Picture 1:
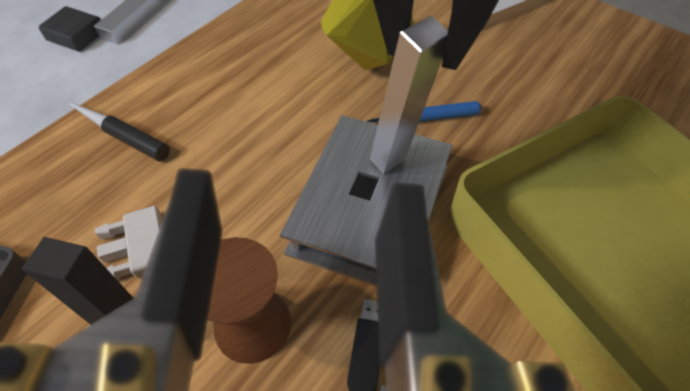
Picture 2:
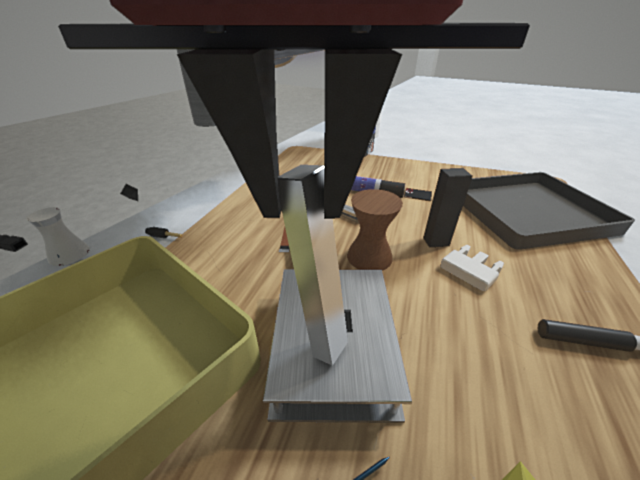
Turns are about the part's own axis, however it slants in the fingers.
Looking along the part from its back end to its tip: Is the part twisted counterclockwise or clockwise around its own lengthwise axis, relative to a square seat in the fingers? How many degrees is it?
Clockwise, 32°
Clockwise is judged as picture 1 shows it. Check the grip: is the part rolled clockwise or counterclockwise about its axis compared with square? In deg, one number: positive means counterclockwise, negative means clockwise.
-32
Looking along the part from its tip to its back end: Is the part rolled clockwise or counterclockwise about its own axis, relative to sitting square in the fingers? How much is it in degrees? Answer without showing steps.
Counterclockwise, 32°
